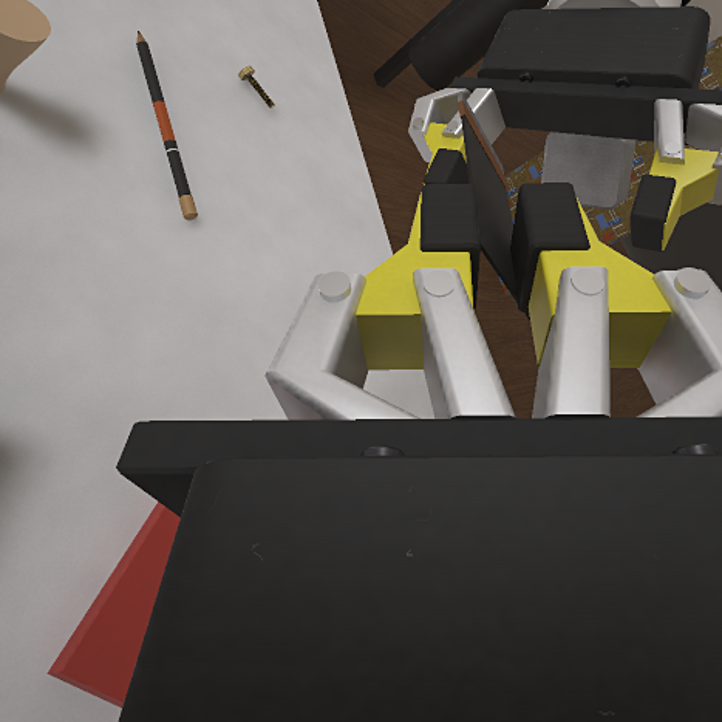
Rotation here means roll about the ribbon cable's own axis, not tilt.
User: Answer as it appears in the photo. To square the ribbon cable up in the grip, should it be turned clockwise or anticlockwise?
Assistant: clockwise
